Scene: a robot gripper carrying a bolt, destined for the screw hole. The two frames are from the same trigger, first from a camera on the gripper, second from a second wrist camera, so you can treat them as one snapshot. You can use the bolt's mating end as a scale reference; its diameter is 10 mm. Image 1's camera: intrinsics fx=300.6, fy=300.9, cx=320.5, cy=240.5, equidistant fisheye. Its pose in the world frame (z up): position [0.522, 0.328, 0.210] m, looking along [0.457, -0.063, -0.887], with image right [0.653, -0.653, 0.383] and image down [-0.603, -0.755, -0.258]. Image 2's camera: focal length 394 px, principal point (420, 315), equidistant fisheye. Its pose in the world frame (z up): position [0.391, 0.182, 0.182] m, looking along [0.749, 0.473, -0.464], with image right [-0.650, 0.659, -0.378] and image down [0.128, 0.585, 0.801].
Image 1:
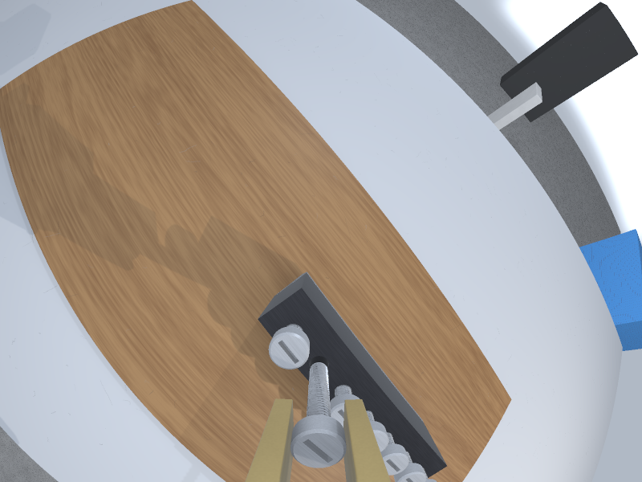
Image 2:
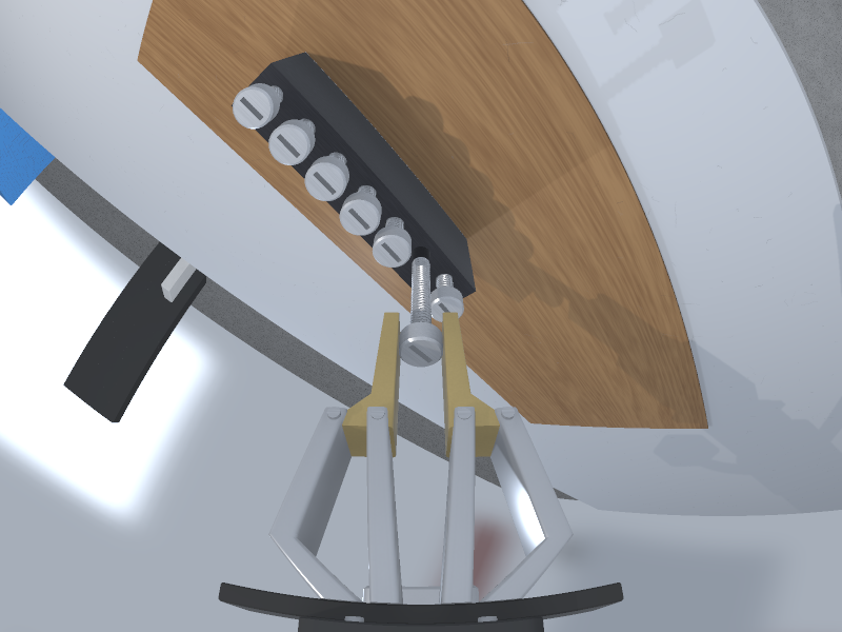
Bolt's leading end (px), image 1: (318, 370)
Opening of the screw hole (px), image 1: (319, 364)
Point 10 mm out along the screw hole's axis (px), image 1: (319, 372)
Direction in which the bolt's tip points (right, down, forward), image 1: [0.00, -0.02, 1.00]
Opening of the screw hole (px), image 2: (420, 254)
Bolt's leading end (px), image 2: (420, 263)
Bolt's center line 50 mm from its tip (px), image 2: (420, 326)
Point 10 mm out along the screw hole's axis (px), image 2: (420, 264)
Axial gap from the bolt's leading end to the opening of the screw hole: 8 mm
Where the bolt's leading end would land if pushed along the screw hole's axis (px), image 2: (420, 255)
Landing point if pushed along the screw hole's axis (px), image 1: (318, 363)

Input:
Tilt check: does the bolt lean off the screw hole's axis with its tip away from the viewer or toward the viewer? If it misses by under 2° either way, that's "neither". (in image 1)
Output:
neither

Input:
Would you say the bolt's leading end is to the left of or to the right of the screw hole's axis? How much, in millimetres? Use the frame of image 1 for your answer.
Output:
0 mm

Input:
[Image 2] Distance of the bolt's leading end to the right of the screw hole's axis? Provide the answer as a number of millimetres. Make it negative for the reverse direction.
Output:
0
